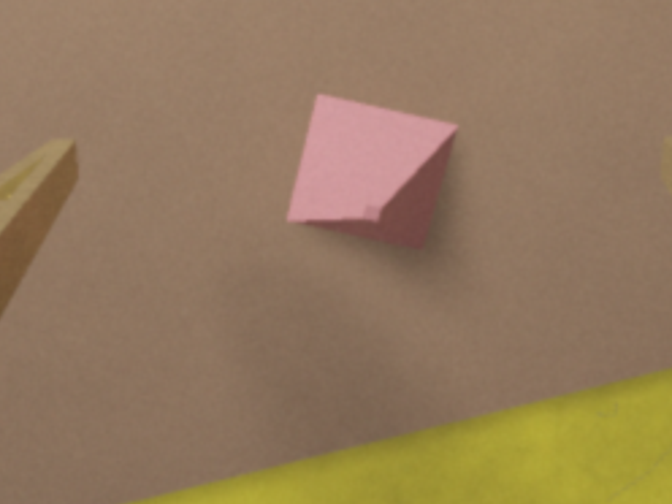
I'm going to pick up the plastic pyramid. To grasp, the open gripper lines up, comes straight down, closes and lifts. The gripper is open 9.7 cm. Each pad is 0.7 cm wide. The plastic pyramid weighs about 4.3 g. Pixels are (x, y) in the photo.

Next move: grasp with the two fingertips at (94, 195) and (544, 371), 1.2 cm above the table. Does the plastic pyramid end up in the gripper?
No
